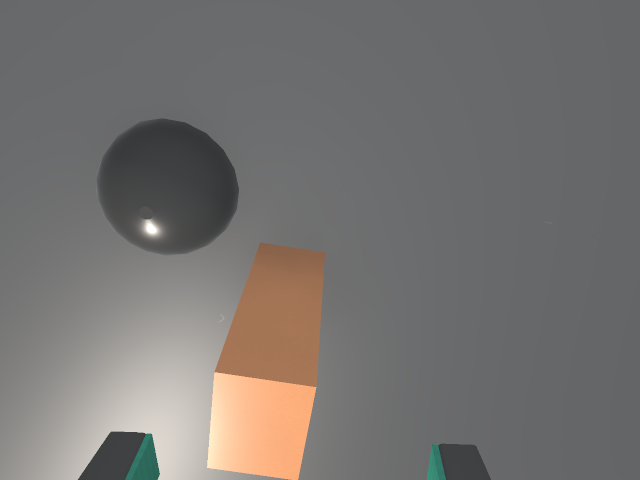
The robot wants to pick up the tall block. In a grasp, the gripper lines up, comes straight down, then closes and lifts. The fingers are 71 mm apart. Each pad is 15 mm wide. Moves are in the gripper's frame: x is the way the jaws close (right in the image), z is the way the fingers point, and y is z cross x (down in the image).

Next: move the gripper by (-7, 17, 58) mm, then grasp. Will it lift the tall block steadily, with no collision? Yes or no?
Yes

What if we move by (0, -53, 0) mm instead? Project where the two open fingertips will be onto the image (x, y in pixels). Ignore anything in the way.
(122, 278) and (455, 287)

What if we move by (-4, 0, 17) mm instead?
(165, 404) and (406, 412)

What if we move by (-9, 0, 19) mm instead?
(148, 399) and (386, 407)

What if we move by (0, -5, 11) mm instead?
(168, 406) and (423, 415)

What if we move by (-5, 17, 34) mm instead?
(182, 404) and (390, 412)
